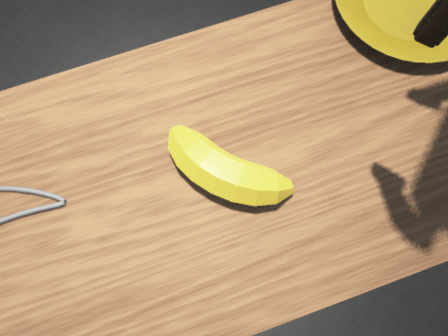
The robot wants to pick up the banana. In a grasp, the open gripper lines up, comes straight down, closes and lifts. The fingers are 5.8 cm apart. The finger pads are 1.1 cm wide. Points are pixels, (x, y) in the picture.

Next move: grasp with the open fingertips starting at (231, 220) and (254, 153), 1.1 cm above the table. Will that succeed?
Yes.
